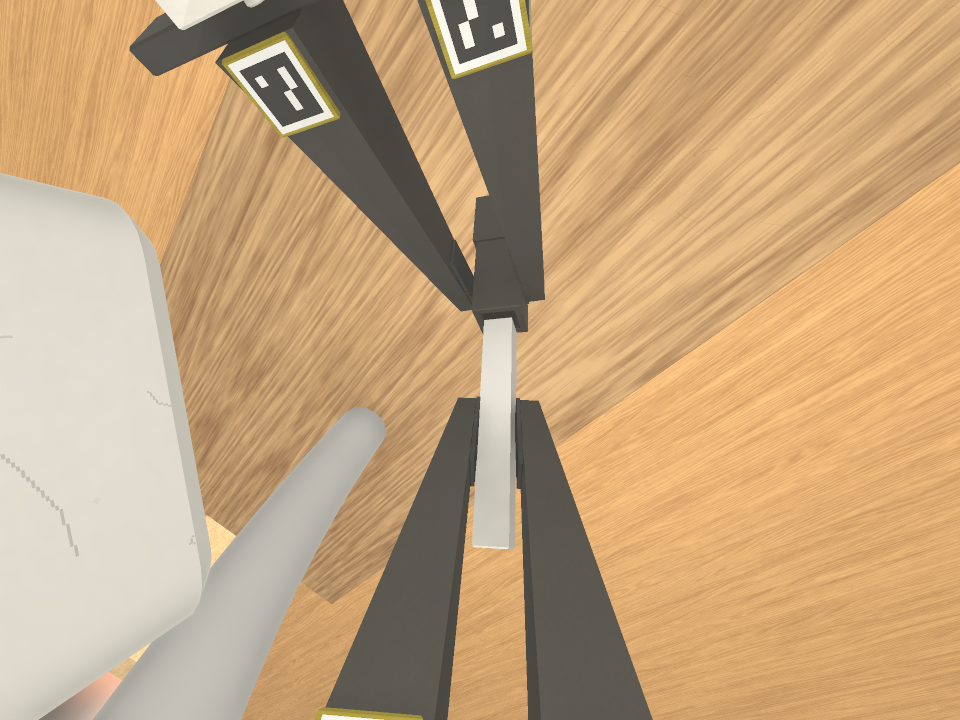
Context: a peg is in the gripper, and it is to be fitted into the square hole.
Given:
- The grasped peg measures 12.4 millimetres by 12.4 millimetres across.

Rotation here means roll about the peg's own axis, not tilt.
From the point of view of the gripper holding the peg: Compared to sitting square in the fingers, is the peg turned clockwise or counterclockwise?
Counterclockwise

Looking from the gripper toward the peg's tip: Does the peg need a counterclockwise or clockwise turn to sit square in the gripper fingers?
Clockwise

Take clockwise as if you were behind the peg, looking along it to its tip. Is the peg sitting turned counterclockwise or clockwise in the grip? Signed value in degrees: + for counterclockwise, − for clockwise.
12.4
